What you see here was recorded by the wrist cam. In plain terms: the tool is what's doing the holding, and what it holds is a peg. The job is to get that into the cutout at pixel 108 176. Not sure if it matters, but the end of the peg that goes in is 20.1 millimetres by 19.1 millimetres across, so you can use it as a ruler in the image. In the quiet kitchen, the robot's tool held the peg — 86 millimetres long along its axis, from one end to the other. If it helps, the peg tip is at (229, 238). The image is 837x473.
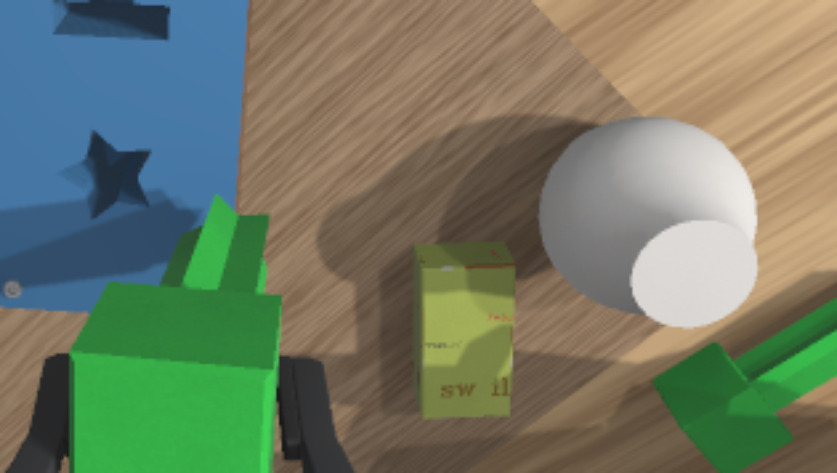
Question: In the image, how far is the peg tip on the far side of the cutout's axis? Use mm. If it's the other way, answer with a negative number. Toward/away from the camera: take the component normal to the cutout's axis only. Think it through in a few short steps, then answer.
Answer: Tip at (229, 238), cutout at (108, 176)
Gap along the axis ≈ 11.0 mm
Pushed straight in, it lands at (230, 216)
Its miss has a component of 19.2 px to the far side
Scale that way ≈ 4.04 px/mm
Offset = 19.2 / 4.04 = 4.8 mm
Answer: 4.8
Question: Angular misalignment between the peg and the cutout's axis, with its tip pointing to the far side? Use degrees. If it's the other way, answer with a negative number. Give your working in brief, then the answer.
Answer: Tip at (229, 238)
50 mm back along its center line: (200, 339)
If it were straight, that would be at (224, 376)
The difference has a component of 30.7 px to the near side
At about 5.09 px/mm, that's 30.7 / 5.09 = 6.0 mm
Its tail end leans asin(6.0 / 50) = 7° that way, so its tip points to the far side
Answer: 7
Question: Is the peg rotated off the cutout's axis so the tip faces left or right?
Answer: Right
